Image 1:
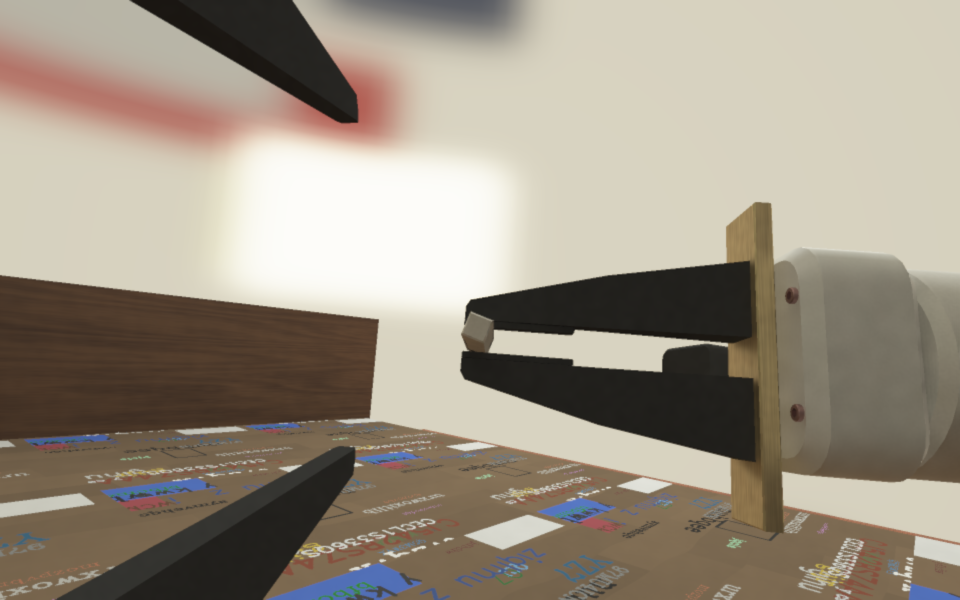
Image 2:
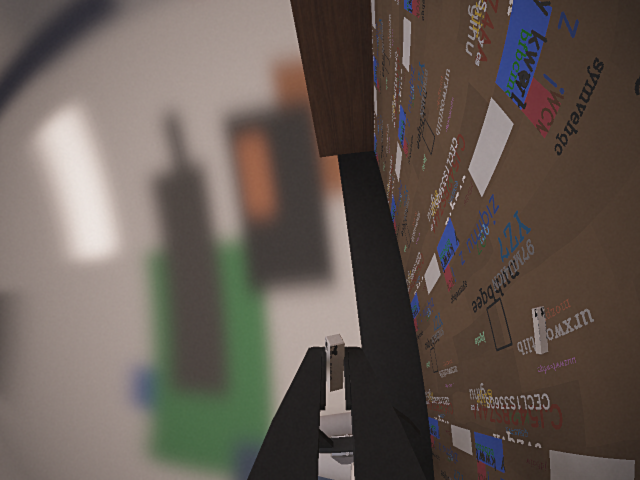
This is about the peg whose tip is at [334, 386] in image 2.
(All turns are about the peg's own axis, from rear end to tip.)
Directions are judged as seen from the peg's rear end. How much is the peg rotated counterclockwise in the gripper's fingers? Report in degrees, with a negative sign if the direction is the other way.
+18
